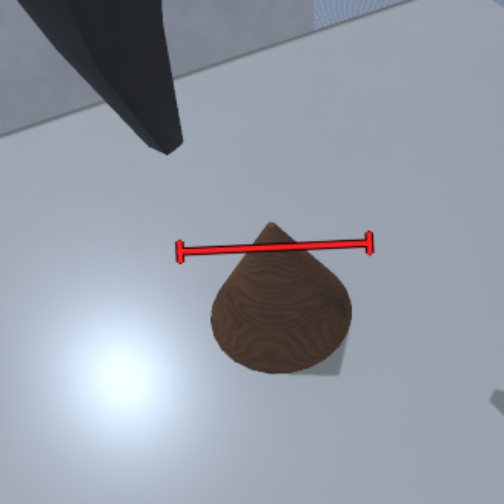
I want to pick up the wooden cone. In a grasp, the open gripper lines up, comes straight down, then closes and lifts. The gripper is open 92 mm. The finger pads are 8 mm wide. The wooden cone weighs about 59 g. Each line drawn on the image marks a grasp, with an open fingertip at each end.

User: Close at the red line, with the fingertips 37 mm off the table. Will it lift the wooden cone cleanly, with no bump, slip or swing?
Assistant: No
